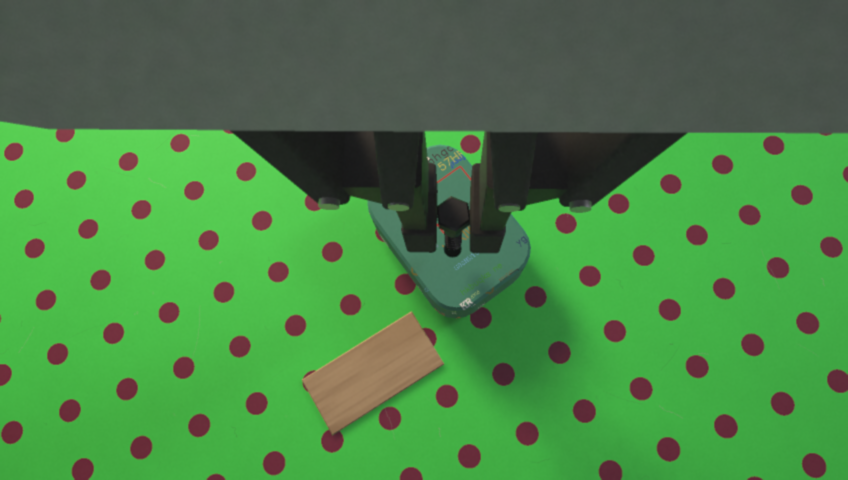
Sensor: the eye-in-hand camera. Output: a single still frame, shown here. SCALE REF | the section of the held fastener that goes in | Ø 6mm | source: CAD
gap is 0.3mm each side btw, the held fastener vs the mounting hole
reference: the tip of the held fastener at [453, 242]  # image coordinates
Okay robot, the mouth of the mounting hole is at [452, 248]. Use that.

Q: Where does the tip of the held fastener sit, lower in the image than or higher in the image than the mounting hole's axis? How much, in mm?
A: 0 mm
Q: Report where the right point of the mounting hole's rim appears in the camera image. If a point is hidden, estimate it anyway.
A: [461, 248]
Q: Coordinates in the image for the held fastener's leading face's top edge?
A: [453, 234]
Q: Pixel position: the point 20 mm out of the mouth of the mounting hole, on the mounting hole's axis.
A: [452, 234]
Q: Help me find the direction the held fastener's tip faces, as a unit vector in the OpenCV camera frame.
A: [0.04, 0.25, 0.97]
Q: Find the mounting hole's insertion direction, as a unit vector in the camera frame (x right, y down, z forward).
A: [0.04, 0.25, 0.97]
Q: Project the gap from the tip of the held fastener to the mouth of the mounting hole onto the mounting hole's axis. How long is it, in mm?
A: Unclear when looking along the axis: about 0 to 23 mm. A side view would settle it.
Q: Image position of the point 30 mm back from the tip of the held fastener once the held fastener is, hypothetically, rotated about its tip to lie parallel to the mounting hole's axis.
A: [453, 217]
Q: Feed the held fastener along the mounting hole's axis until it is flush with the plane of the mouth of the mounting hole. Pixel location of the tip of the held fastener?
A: [453, 248]
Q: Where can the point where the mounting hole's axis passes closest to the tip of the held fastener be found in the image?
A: [452, 242]
